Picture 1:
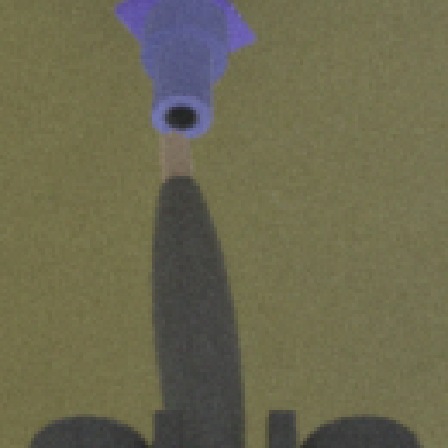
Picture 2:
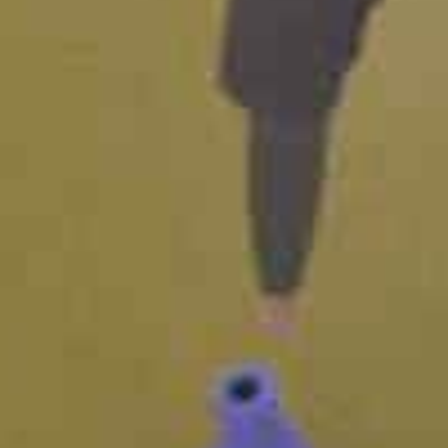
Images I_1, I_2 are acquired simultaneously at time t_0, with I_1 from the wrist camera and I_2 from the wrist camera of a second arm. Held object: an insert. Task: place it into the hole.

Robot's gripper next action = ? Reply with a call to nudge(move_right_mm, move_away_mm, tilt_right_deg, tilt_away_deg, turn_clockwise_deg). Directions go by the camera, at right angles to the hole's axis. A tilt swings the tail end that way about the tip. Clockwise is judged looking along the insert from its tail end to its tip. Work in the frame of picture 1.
nudge(0.8, 4.9, -5, 11, 0)

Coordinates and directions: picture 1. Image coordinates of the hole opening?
(181, 117)

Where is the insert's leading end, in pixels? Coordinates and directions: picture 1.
(173, 140)

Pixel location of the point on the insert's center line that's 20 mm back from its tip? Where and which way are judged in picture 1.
(185, 243)

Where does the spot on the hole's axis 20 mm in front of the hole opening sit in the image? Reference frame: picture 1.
(175, 235)

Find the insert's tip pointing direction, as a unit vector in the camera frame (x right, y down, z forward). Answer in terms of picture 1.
[-0.09, -0.50, 0.86]

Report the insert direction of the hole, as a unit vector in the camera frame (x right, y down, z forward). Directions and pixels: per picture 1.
[0.01, -0.65, 0.76]

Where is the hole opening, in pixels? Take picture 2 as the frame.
(244, 388)

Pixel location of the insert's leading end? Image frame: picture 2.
(275, 337)

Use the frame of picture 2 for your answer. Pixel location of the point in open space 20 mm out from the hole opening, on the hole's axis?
(222, 268)

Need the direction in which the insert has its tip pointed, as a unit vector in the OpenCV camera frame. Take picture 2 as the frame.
[-0.05, 0.68, 0.74]

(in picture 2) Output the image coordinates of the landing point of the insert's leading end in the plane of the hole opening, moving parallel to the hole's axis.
(284, 390)

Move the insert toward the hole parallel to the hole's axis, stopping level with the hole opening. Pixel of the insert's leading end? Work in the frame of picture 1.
(176, 89)

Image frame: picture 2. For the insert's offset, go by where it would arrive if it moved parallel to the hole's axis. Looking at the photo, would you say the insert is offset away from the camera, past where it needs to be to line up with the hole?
No
